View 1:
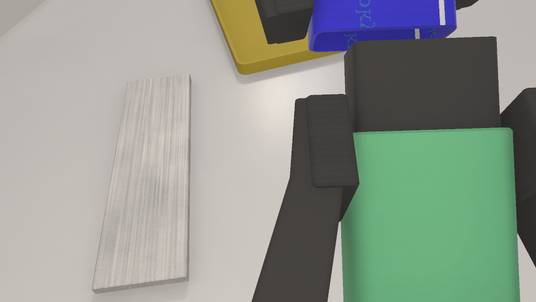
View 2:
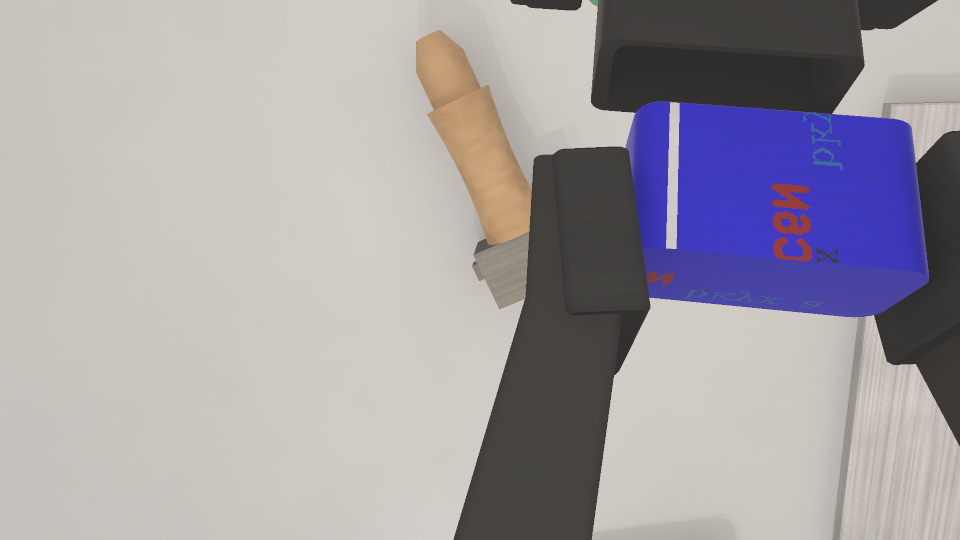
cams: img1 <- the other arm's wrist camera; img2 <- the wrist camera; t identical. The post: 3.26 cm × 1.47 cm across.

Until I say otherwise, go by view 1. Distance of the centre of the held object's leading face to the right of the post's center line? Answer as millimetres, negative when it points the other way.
-8.8
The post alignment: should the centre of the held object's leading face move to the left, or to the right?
right
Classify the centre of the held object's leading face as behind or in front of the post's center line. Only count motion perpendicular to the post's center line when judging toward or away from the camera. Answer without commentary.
behind
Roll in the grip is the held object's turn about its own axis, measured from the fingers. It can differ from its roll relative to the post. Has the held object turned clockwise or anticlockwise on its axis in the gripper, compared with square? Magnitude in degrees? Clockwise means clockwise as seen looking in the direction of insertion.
anticlockwise, 0.4°
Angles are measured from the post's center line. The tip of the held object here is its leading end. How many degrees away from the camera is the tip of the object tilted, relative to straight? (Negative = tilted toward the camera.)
-1.9°
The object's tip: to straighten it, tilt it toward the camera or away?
Away, by 1.9°.
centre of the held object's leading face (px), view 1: x=378, y=40
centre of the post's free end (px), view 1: x=415, y=47
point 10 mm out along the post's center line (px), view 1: x=413, y=6
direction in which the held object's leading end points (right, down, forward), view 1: [0.03, 1.00, -0.06]
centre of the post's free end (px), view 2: x=718, y=85
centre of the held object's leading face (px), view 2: x=756, y=144
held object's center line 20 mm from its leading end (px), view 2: x=760, y=278
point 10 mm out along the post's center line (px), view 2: x=719, y=148
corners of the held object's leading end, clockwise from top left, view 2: x=638, y=97, x=923, y=119, x=860, y=185, x=619, y=165
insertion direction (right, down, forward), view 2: [0.12, -0.91, 0.39]
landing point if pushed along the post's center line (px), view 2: x=755, y=120
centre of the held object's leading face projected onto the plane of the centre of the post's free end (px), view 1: x=378, y=56
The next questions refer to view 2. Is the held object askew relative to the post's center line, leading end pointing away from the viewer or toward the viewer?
toward
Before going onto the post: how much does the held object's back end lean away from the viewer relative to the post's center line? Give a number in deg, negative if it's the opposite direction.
2.0
